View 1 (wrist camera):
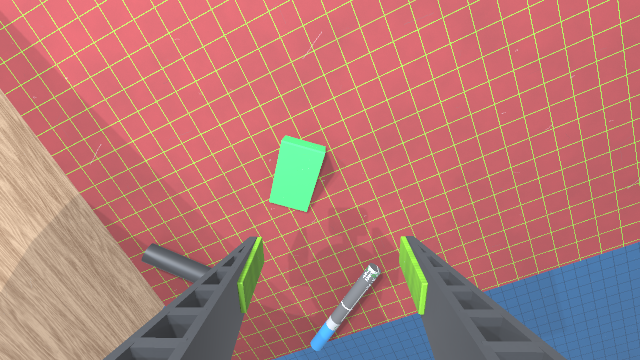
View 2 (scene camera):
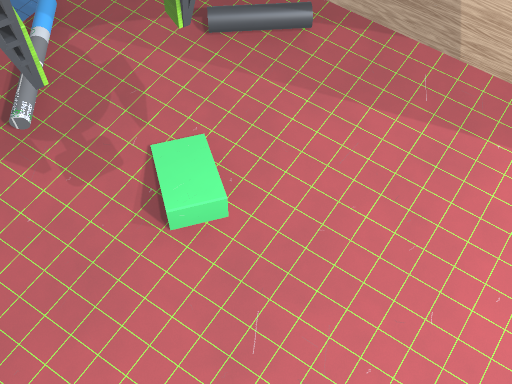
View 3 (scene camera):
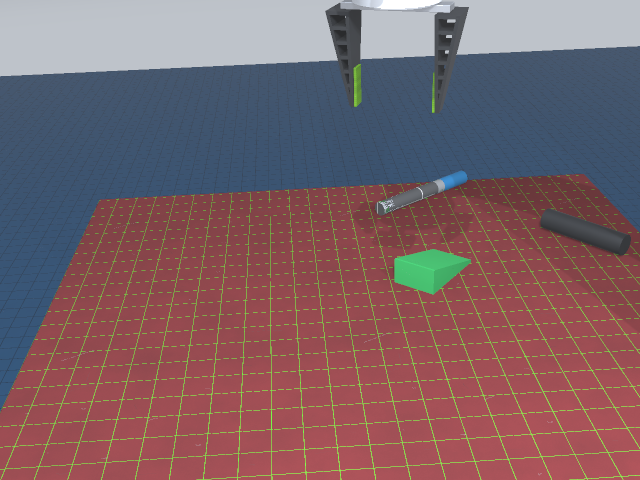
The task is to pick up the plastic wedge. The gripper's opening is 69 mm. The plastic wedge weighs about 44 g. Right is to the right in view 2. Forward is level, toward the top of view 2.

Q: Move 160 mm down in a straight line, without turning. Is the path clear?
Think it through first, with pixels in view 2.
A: Path of the gripper's tip: (109, 46) to (153, 210)
Height above the table: 172 mm to 12 mm
After 151 mm, a finger hits the plastic wedge at (199, 188).
Answer: No
